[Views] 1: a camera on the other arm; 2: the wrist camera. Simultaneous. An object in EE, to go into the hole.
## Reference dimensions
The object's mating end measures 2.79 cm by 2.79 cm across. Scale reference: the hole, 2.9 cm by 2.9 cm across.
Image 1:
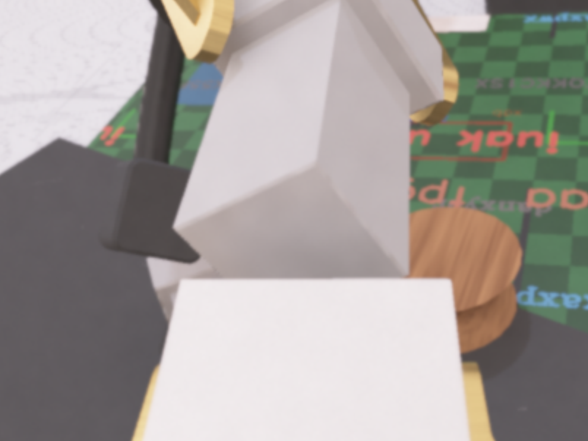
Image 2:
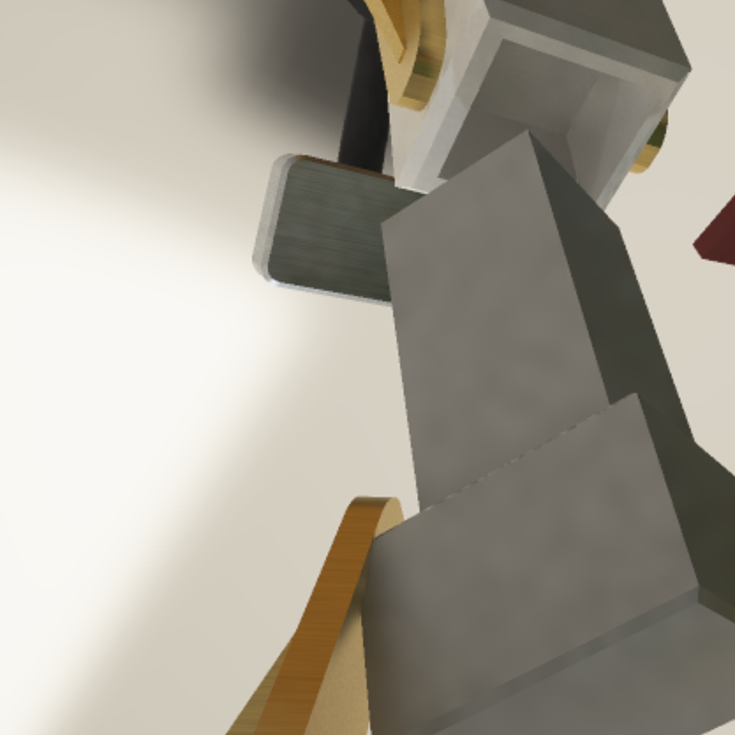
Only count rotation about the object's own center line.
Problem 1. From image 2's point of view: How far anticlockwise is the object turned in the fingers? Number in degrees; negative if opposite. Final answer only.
30
